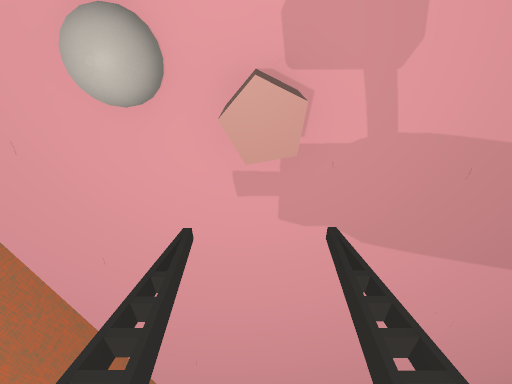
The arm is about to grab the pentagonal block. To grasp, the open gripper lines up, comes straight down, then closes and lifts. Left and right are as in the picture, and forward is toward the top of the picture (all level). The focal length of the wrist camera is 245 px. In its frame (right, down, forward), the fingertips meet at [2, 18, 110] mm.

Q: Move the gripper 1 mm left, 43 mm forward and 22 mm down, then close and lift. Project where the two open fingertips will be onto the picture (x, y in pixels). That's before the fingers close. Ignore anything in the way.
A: [189, 123] and [327, 122]

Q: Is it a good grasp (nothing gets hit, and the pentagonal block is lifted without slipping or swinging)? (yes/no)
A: no

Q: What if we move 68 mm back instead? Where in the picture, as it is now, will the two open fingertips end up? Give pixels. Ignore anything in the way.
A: [207, 322] and [309, 322]

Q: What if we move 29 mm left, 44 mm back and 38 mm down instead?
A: [170, 247] and [259, 247]
